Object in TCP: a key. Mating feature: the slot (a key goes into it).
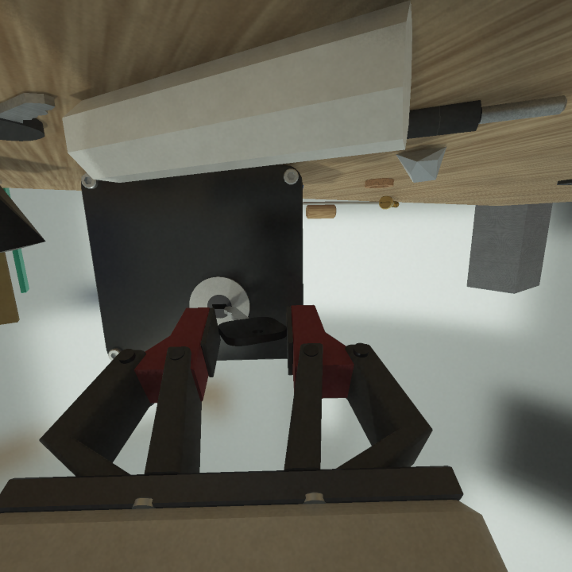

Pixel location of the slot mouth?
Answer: (219, 306)
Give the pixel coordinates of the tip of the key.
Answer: (227, 308)
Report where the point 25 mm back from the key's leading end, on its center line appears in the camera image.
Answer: (241, 320)
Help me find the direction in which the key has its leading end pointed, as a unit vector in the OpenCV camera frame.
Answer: [-0.40, -0.15, 0.90]
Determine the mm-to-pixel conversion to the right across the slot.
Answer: 2.0
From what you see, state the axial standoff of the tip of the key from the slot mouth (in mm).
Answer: 0.6 mm
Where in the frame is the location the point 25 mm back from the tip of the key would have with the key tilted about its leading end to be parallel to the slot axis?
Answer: (217, 324)
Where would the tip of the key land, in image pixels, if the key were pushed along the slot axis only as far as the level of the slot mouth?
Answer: (227, 307)
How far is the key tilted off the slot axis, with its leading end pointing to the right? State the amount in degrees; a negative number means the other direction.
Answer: -23
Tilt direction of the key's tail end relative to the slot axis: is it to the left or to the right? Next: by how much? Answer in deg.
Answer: right, 23 degrees
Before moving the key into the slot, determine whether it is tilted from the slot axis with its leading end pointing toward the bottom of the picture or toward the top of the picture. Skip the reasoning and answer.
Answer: down
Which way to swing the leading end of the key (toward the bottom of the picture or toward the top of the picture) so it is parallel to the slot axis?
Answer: up
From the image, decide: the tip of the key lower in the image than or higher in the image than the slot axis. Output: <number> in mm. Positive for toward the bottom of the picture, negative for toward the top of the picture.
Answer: 0.7
